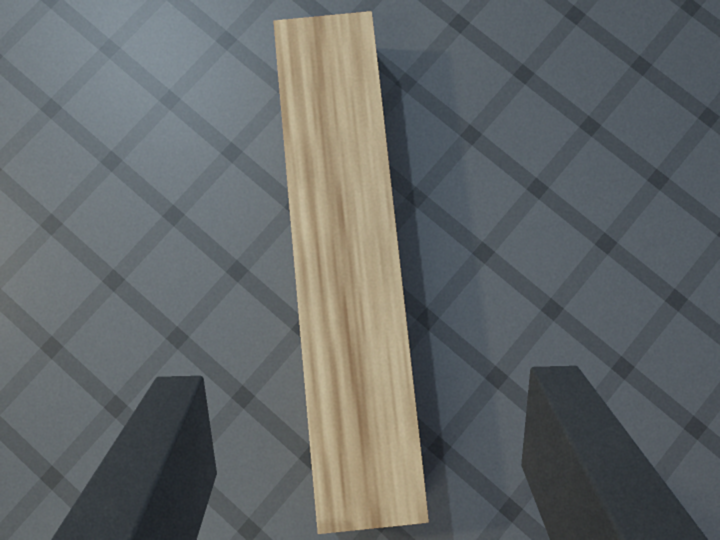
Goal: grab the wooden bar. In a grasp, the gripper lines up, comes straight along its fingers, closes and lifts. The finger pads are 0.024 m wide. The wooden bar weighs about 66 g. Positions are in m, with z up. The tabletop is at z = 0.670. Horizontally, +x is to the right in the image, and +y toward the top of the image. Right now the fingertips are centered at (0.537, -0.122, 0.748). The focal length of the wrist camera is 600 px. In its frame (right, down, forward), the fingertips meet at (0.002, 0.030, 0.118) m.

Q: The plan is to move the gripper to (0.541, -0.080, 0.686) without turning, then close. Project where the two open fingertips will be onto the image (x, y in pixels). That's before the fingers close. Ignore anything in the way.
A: (279, 266) and (480, 260)

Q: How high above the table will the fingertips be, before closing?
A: 0.016 m

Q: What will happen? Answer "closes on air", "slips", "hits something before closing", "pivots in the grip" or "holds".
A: holds
